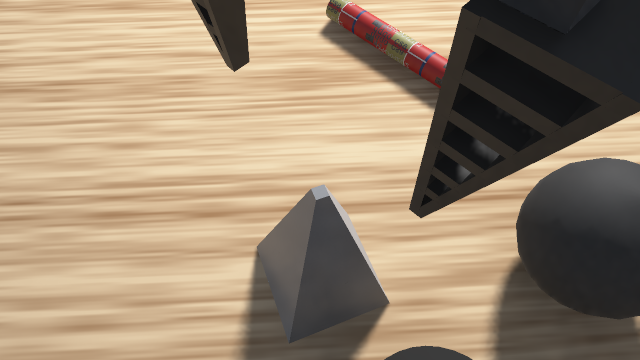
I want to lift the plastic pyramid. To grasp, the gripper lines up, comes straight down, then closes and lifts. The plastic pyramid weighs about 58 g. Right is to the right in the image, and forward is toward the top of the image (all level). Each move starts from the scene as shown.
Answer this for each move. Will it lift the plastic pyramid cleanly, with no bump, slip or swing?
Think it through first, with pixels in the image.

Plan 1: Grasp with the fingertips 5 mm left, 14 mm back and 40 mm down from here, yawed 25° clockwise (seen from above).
Open fingertips: (276, 149) and (344, 323)
Their height above the table: 54 mm
Way in: clear.
The fingers overlap it by 22 mm from their tips.
Width at the pads: 16 mm
Once gripped, the pads press on it about 15° from head-on.
Weight: about 58 g
Center of mass: (320, 257), 5 mm horizontally from the middle of where it's gripped
The pads can hold that.
Answer: Yes

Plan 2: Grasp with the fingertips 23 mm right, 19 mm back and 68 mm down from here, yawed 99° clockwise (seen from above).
Open fingertips: (305, 322) and (440, 221)
Their height above the table: 26 mm
Way in: clear.
The fingers overlap it by 11 mm from their tips.
They meet a corner or a slope.
That's too steep for friction to hold.
Answer: No

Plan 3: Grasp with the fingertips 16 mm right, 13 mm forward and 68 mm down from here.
Open fingertips: (299, 153) and (420, 252)
Their height above the table: 26 mm
Way in: clear.
Between the pads: nothing. They close 4 mm to the side of it.
Answer: No
